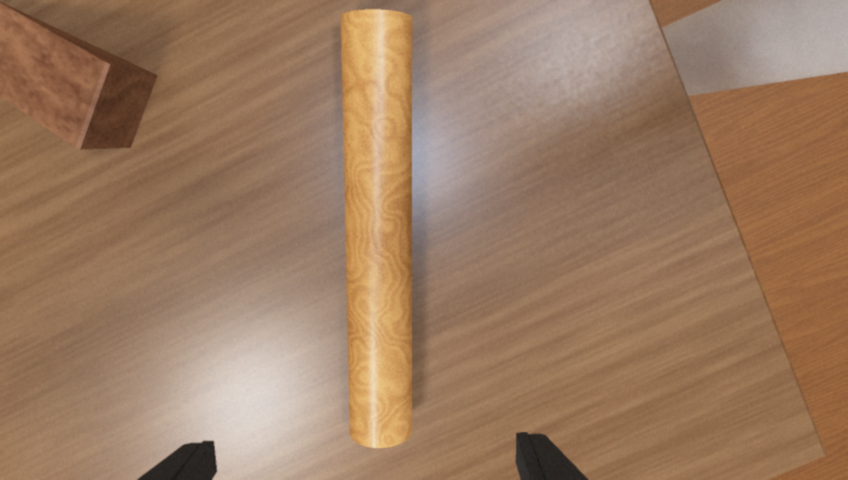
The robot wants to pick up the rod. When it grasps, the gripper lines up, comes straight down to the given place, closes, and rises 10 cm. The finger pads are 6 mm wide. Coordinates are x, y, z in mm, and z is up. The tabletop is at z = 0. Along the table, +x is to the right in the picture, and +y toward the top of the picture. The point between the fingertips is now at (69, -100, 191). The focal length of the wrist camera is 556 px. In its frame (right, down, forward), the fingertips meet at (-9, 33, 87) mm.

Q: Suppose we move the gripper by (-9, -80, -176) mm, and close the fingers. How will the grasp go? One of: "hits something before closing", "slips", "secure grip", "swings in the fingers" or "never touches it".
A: secure grip

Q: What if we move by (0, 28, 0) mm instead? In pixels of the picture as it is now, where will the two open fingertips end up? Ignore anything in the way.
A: (203, 280) and (521, 272)

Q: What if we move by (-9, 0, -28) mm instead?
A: (221, 379) and (448, 373)
